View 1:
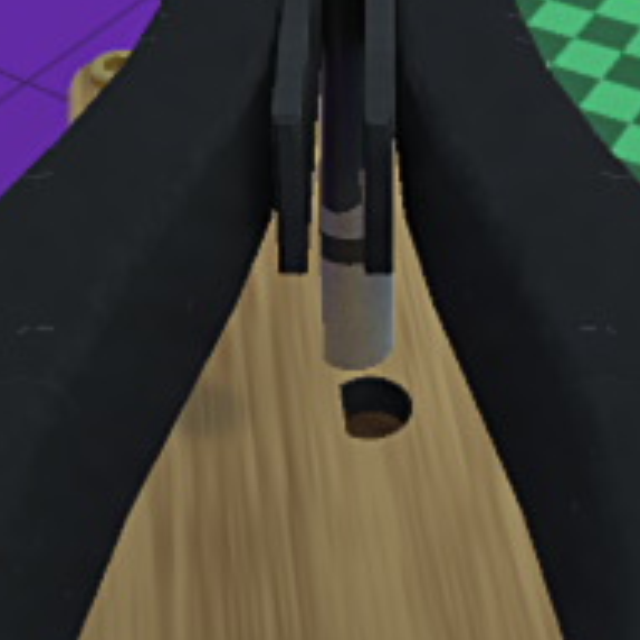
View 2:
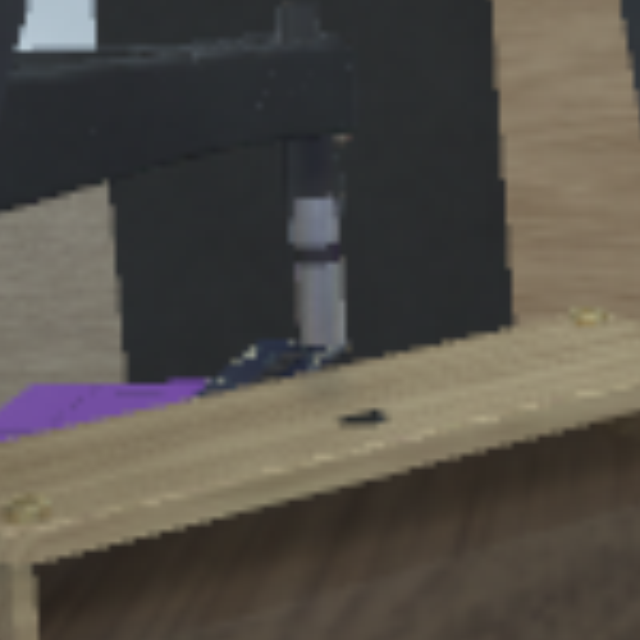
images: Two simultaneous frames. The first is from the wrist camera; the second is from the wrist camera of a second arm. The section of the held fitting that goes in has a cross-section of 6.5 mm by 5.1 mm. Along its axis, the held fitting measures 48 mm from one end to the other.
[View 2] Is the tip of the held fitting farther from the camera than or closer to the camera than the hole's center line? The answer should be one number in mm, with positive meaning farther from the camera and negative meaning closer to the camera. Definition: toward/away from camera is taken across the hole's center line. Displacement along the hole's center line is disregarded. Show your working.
View 2: bottom at [323, 340], hole at [362, 418]
View 1: bottom at [353, 344], hole at [369, 407]
Let g be the gap along the axis, d the offset away from view 2's camera, and s the offset to the right in view 2
s ≈ -4.5 mm
In view 2 it looks 11.1 mm out along the axis: 0.96 g + 0.29 d = 11.1
In view 1 it looks -1.2 mm across the axis (right is positive): -0.94 d + 0.34 s = -1.2
Solving: g = 11.7 mm, d = -0.4 mm
Answer: -0.4

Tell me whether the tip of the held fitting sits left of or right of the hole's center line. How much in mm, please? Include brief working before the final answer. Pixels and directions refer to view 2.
Bottom at [323, 340], hole at [362, 418]
Gap along the axis ≈ 11.7 mm
Pushed straight in, it lands at [330, 421]
Its miss has a component of 31.9 px left
Scale that way ≈ 7.09 px/mm
Offset = 31.9 / 7.09 = 4.5 mm
Answer: left, 4.5 mm

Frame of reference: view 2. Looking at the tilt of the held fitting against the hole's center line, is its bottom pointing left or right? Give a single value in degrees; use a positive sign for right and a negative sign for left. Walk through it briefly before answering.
Bottom at [323, 340]
30 mm back along its center line: [307, 129]
If it were straight, that would be at [307, 129]
The difference has a component of 0.0 px right
At about 7.18 px/mm, that's 0.0 / 7.18 = 0.0 mm
Its tail end leans asin(0.0 / 30) = 0° that way
Answer: 0

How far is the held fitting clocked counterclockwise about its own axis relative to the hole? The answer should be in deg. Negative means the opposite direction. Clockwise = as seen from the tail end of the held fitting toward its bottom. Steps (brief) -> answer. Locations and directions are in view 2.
Across its bottom, its midline runs from [300, 342] to [346, 337]
Matched to the hole, that would run from [303, 344] to [344, 335]
So it's rolled about 21° clockwise
Answer: -21
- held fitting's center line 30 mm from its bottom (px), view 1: [347, 44]
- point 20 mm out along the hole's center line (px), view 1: [366, 233]
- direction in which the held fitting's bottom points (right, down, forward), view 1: [0.00, 0.84, 0.54]
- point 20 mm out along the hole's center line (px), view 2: [351, 279]
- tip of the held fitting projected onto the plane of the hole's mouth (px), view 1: [356, 444]

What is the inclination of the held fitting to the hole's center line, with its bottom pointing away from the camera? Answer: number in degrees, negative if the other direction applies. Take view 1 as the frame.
0
